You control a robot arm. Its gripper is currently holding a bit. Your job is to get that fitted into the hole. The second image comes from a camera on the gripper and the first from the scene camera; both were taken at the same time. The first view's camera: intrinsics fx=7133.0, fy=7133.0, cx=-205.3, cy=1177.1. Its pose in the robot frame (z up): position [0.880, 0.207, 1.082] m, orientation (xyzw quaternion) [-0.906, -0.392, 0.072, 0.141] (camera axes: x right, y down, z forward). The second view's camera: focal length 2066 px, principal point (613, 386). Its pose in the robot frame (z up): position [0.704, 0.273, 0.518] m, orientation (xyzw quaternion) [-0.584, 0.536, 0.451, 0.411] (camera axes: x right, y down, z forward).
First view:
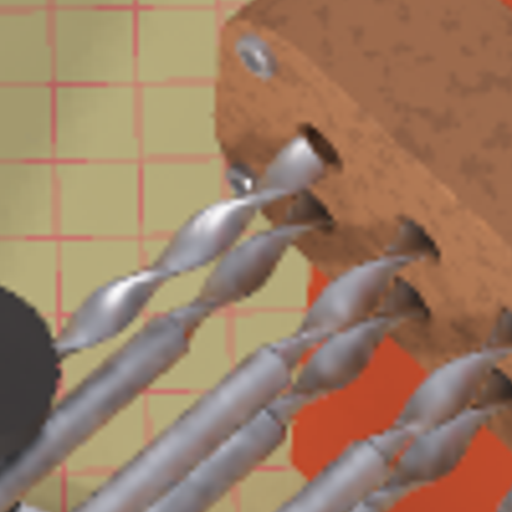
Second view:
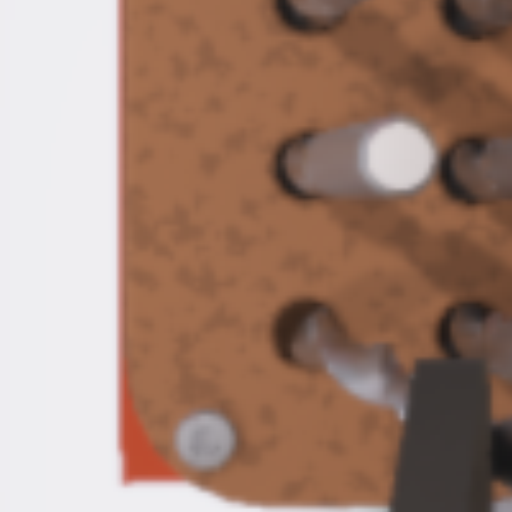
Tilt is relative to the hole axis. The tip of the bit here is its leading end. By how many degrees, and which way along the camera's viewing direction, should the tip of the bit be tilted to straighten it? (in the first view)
18.9° away from the camera

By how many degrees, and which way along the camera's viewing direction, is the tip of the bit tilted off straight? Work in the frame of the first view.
18.9° toward the camera

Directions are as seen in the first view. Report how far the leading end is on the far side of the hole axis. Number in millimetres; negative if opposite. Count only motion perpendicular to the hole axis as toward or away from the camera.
0

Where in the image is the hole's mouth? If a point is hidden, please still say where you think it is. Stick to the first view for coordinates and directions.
(320, 148)

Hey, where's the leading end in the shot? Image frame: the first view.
(314, 154)

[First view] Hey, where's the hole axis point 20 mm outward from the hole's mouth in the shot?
(160, 288)

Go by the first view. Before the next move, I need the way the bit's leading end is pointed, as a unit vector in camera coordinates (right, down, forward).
[0.79, -0.59, -0.12]

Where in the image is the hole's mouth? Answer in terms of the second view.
(308, 333)

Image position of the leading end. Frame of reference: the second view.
(310, 333)

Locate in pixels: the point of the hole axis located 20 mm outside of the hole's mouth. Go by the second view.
(342, 352)

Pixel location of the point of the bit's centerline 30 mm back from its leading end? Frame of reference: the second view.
(497, 440)

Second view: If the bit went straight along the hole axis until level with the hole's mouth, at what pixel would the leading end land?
(308, 333)

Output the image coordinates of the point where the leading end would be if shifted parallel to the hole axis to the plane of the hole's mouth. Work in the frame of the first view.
(320, 149)

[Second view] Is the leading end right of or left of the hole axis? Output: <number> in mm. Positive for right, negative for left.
0
